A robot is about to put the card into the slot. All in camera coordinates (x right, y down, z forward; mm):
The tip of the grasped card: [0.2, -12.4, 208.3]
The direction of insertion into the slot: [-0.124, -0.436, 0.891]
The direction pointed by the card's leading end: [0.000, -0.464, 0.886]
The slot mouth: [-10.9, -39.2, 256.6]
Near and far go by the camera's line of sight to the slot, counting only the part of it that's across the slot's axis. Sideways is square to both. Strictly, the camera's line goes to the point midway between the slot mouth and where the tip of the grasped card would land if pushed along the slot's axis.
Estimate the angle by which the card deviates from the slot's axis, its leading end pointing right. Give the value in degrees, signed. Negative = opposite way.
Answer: 7

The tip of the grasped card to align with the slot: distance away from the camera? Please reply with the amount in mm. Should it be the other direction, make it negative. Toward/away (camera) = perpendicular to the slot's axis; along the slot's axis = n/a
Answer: -4

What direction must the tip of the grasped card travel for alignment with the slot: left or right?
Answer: left
